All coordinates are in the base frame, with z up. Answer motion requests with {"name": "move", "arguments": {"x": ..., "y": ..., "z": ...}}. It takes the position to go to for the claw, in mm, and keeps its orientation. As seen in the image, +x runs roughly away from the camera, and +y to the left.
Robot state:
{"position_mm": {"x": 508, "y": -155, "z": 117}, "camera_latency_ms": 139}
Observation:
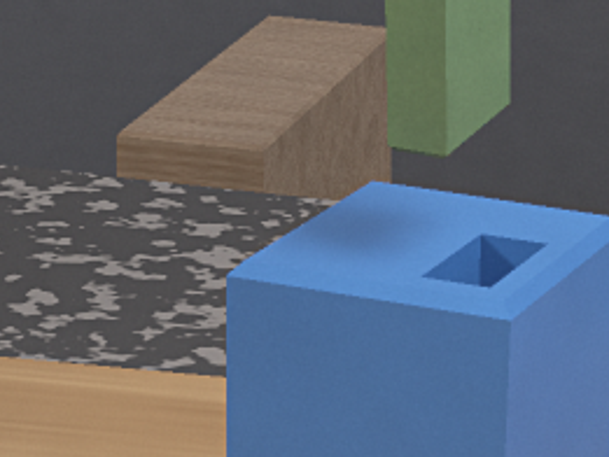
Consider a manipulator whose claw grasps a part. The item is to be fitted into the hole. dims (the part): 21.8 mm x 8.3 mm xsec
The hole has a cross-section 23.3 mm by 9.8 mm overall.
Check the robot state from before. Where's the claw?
{"x": 508, "y": -155, "z": 117}
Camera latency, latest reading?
139 ms
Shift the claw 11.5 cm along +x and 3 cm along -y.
{"name": "move", "arguments": {"x": 623, "y": -185, "z": 117}}
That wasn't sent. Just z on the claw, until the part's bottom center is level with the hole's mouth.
{"name": "move", "arguments": {"x": 508, "y": -155, "z": 101}}
